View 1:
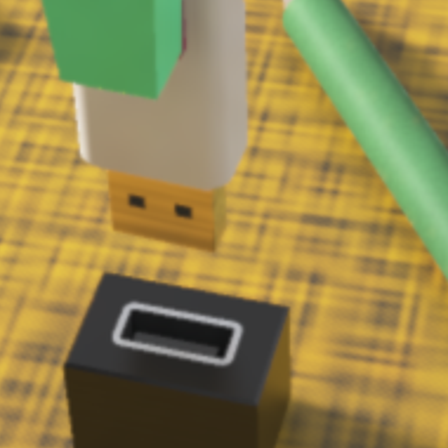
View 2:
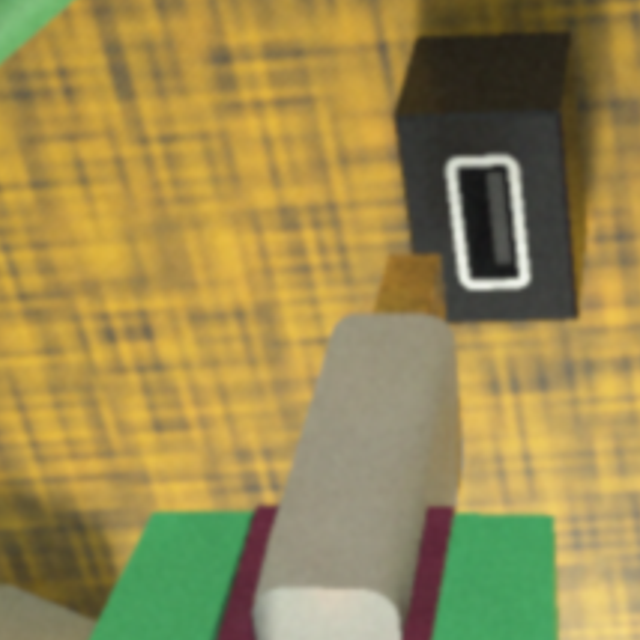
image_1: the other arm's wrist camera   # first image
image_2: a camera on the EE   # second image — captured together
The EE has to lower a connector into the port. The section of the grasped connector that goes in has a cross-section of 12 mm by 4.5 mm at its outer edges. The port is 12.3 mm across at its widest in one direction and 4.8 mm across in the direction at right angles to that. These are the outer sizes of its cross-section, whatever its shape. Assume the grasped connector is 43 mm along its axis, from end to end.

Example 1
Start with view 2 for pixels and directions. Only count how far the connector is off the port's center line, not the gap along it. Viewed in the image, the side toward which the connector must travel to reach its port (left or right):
Right
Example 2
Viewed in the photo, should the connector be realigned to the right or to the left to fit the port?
Right
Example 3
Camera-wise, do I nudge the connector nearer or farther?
nearer
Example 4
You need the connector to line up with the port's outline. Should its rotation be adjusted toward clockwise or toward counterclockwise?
It should be adjusted toward counterclockwise.
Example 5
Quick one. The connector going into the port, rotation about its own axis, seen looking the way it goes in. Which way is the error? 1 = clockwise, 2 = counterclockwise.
1
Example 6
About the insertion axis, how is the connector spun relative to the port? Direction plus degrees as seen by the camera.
CW 3°
